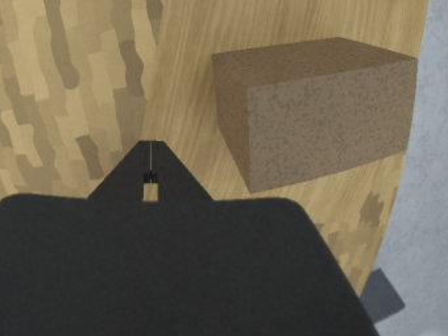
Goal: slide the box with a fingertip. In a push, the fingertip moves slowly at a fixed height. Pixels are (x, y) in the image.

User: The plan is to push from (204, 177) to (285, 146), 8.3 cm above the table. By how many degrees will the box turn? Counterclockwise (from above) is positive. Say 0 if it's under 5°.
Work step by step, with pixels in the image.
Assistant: In the image, it goes mostly right.
The center of mass is at (308, 99). Projected to the push's height, it's at (339, 120).
The push's line passes through the center of mass.
Pushing right, through the center of mass, slides it with almost no turn.
Answer: 0
